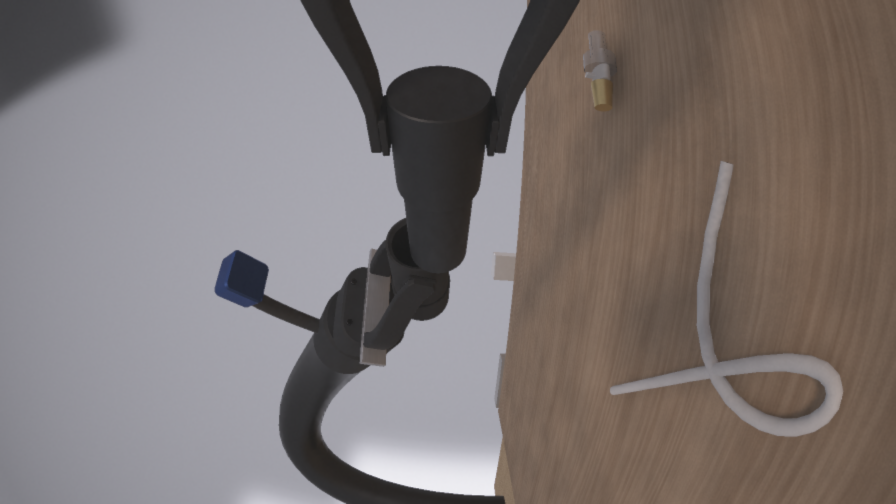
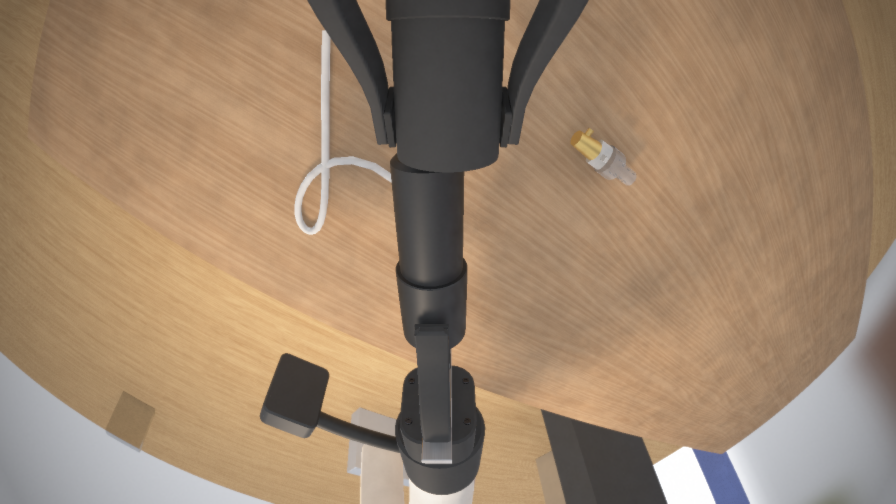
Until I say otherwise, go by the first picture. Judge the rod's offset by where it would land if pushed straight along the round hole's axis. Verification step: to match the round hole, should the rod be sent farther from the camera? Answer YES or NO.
YES

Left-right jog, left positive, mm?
11 mm

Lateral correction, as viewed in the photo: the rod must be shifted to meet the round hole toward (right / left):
Left
